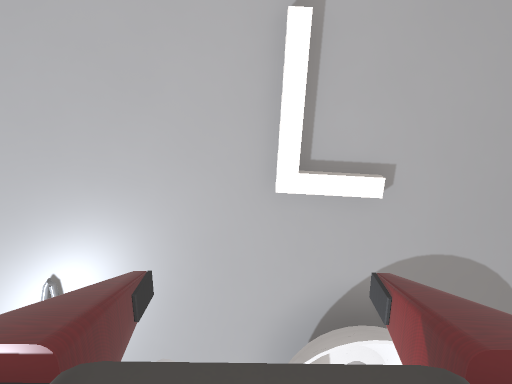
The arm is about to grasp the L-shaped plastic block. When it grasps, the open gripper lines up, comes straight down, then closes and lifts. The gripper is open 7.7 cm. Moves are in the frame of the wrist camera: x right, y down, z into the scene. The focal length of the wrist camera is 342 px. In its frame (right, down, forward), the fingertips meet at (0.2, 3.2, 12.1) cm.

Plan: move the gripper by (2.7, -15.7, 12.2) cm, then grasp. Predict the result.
It's held firmly, and lifts cleanly.

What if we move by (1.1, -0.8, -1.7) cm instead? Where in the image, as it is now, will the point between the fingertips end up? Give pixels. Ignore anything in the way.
(296, 273)

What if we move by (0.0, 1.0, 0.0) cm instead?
(261, 310)

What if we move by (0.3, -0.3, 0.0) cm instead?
(270, 276)

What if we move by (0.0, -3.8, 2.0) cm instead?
(260, 179)

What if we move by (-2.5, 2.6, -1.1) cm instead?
(184, 370)

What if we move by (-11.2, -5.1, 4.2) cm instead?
(25, 152)

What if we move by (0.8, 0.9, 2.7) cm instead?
(277, 288)

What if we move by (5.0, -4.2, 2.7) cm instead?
(375, 170)
